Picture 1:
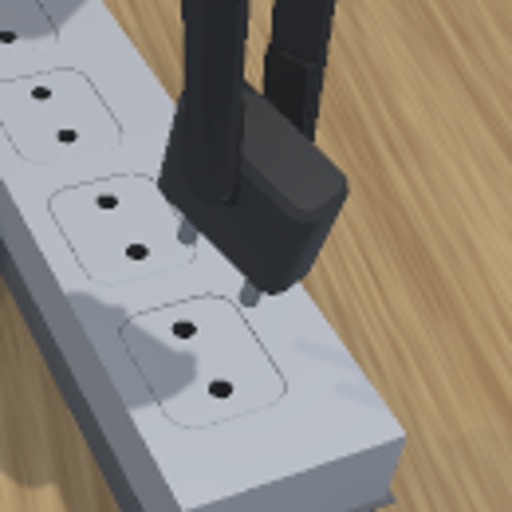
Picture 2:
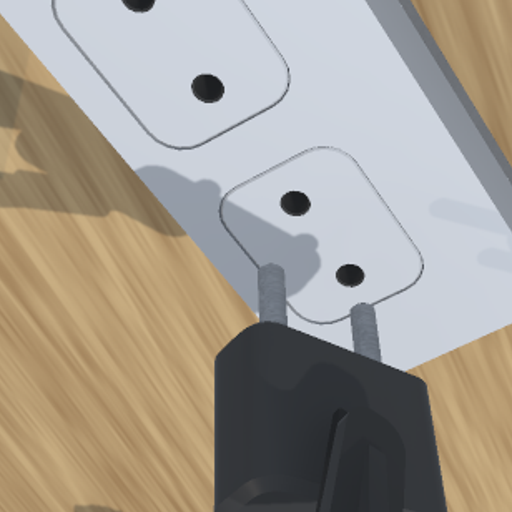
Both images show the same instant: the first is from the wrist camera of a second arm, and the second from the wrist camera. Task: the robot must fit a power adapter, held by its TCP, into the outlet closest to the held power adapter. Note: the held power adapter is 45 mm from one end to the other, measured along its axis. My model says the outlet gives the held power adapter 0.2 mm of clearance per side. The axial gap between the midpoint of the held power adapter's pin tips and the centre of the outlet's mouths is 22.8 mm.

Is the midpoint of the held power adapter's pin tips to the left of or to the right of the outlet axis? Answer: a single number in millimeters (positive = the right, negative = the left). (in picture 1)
+1.0
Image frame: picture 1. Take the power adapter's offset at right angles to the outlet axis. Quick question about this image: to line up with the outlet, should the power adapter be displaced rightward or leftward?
It should be displaced leftward.
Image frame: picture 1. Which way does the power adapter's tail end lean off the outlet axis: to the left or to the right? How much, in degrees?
right, 7.4 degrees
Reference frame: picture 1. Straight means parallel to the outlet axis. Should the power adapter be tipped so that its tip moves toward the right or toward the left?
Its tip should move toward the right.
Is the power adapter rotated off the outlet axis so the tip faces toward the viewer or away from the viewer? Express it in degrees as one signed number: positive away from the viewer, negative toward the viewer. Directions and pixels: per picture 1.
+13.5
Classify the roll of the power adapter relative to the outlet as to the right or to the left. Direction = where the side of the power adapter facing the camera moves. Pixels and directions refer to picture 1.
right
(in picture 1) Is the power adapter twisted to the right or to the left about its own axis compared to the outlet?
right
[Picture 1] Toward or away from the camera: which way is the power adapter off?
Away from the camera
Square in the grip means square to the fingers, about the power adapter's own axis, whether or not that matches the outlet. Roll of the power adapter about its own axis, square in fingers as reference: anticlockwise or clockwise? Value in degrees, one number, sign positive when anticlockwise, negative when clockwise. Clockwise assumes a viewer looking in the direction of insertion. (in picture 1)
+1.3
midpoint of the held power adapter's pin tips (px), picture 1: (217,268)
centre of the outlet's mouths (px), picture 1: (202,358)
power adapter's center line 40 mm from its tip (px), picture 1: (260,153)
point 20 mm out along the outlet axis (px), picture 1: (209,295)
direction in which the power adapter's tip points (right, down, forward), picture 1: [-0.16, 0.39, 0.91]
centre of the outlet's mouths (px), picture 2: (323,240)
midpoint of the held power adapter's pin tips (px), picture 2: (317,290)
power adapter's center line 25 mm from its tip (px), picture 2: (328,415)
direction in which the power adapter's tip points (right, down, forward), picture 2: [-0.16, -0.72, 0.67]
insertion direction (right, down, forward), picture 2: [-0.03, -0.55, 0.83]
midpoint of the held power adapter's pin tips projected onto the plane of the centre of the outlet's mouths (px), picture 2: (327,217)
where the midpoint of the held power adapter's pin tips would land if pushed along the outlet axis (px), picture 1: (208,341)
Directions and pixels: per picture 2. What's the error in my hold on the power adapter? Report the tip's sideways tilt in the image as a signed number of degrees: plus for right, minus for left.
-9.3°
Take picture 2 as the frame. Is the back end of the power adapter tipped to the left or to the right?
right
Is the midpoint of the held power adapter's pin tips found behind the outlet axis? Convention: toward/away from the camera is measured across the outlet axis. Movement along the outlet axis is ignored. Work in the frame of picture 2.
no
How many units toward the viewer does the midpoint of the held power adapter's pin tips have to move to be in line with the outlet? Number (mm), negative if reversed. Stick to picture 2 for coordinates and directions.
-5.3
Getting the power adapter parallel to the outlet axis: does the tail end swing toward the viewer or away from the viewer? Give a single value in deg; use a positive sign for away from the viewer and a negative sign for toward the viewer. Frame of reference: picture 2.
-12.3
